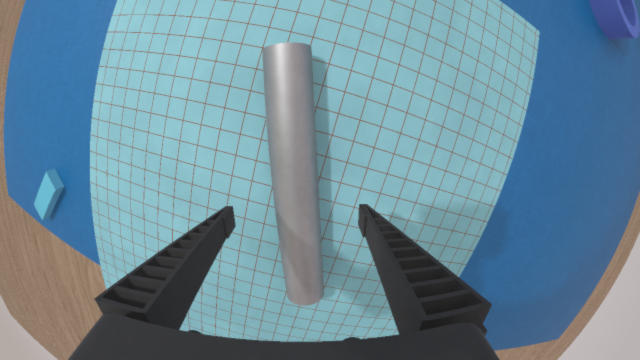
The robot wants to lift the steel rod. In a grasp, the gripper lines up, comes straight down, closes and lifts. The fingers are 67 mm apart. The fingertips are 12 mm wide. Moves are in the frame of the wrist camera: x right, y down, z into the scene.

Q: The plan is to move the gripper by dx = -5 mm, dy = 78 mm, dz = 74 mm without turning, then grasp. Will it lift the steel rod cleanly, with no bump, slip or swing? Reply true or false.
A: false

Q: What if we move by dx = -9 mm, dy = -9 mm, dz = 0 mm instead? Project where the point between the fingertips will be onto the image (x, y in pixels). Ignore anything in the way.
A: (278, 198)

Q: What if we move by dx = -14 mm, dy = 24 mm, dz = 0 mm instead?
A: (270, 259)
